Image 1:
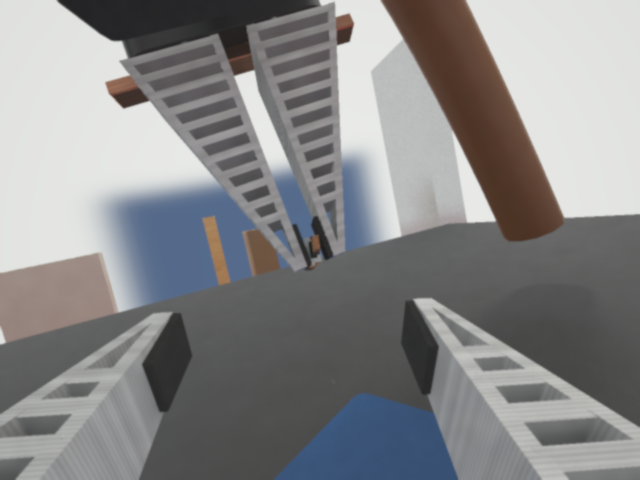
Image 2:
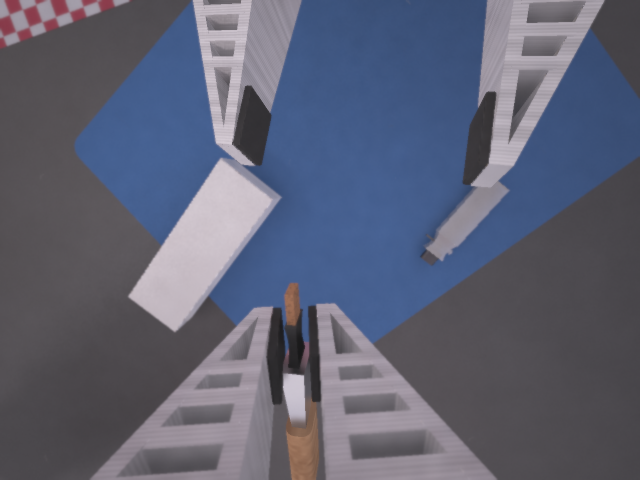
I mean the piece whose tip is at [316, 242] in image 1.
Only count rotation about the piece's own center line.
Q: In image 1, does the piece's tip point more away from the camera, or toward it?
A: Toward
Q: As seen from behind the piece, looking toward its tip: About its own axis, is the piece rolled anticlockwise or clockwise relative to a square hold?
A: Anticlockwise
